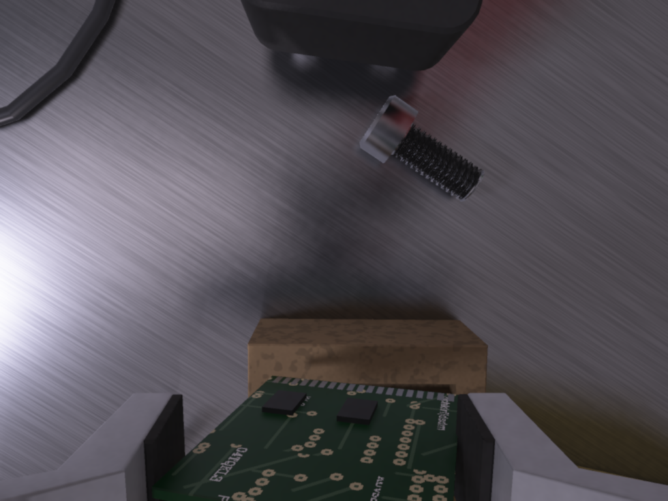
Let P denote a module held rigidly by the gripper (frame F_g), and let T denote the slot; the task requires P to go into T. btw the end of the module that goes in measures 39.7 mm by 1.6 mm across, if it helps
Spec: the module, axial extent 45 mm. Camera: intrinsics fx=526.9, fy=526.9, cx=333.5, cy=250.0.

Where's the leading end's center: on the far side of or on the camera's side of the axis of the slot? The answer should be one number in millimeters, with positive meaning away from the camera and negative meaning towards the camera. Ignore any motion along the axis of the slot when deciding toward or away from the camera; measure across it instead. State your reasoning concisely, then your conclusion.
Leading end at [362, 388], slot at [366, 391]
Gap along the axis ≈ 12.5 mm
Pushed straight in, it lands at [358, 368]
Its miss has a component of 23.9 px towards the camera
Scale that way ≈ 4.17 px/mm
Offset = 23.9 / 4.17 = 5.7 mm
Answer: -5.7

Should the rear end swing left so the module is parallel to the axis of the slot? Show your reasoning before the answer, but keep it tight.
Leading end at [362, 388]
30 mm back along its center line: [322, 458]
If it were straight, that would be at [377, 459]
The difference has a component of 54.0 px left
At about 6.56 px/mm, that's 54.0 / 6.56 = 8.2 mm
Its rear end leans asin(8.2 / 30) = 16° that way, so its leading end points right
Answer: No

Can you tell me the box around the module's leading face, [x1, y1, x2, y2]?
[273, 375, 459, 402]

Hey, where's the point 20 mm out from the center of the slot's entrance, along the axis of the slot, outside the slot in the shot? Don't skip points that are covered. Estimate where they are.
[375, 428]

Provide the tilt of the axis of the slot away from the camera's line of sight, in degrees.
21
